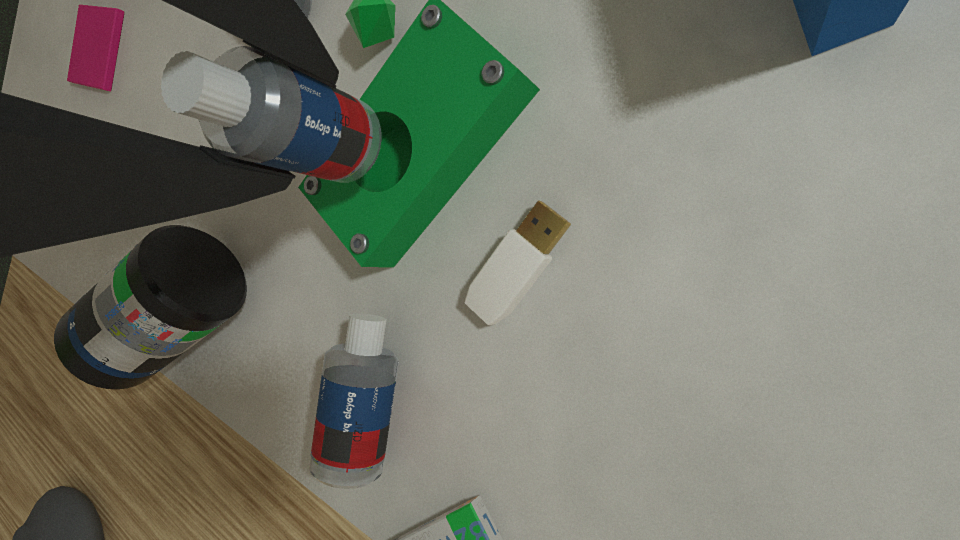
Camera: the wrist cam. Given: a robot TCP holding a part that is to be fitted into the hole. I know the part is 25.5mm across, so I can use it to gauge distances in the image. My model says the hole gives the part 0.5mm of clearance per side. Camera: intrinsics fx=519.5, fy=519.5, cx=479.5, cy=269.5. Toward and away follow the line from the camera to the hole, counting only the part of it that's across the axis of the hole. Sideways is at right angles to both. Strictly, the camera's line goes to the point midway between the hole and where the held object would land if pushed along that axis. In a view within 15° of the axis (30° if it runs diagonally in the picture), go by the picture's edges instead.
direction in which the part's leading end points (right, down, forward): [0.38, -0.01, 0.92]
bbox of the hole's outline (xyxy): [347, 111, 411, 192]
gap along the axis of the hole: 13.7 mm
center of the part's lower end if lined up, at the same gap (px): (350, 142)
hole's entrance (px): (378, 151)
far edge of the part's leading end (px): (323, 132)
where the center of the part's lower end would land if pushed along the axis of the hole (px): (377, 151)
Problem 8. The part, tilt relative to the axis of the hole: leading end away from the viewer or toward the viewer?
away
